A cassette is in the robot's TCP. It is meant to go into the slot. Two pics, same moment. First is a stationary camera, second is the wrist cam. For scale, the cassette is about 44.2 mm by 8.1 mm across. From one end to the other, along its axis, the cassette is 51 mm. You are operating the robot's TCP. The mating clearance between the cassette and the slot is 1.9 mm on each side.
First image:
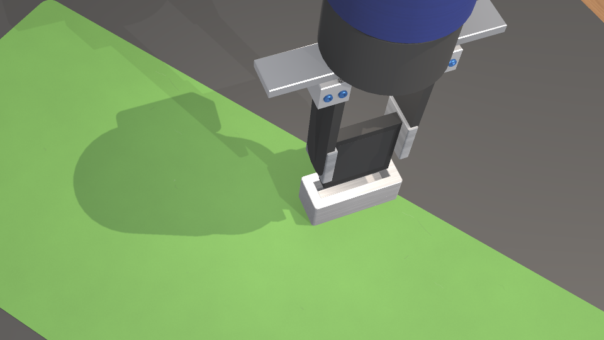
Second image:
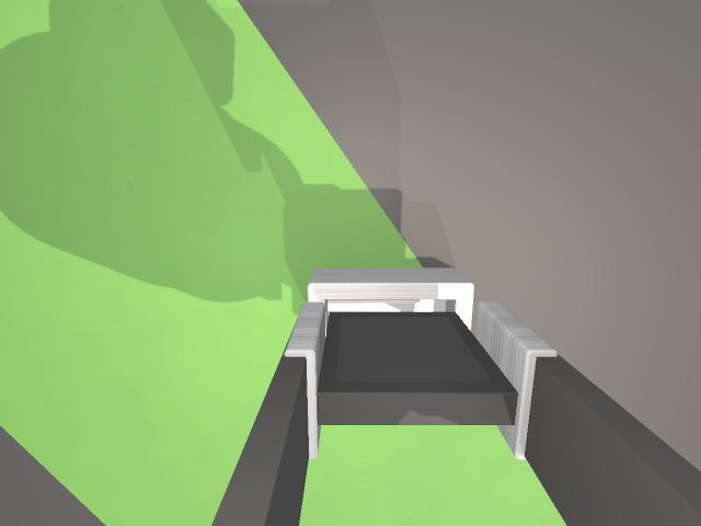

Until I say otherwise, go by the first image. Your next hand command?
It's lined up and straight, so guide it straight in.
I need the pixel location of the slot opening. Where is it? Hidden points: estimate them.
x=352, y=179
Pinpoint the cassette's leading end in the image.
x=353, y=173
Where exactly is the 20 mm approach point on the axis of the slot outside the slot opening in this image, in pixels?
x=356, y=162
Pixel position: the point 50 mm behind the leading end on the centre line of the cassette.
x=364, y=128
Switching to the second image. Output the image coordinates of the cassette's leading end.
x=392, y=322
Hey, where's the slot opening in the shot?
x=390, y=315
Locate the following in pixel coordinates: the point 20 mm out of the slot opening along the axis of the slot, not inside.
x=396, y=337
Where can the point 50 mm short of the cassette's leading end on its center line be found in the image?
x=416, y=406
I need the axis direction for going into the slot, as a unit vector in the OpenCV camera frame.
[0.00, -0.23, 0.97]
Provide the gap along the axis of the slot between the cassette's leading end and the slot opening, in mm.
7 mm
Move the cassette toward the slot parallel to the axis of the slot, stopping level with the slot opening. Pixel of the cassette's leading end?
x=390, y=315
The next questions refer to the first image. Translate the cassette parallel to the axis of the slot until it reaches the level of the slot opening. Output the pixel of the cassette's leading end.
x=352, y=179
